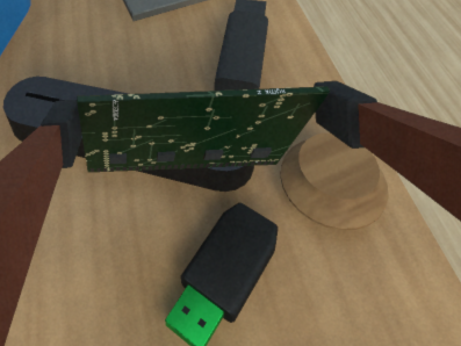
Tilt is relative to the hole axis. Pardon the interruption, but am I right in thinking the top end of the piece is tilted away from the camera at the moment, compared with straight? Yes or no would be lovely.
No
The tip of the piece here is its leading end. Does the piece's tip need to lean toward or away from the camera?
It needs to lean toward the camera.
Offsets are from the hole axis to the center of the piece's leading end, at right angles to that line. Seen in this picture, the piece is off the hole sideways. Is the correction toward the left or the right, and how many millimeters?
Toward the left, 26.5 mm
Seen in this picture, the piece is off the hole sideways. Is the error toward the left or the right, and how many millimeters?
Toward the right, 26.5 mm
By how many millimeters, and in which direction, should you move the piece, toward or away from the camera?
33.7 mm away from the camera
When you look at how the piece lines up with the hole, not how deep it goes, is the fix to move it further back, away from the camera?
Yes
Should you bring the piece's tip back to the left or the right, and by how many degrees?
The right, 5°
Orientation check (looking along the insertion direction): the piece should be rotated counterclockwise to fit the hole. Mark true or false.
False
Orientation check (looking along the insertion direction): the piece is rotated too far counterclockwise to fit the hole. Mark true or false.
True
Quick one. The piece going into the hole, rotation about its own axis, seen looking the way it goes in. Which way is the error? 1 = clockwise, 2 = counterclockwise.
2
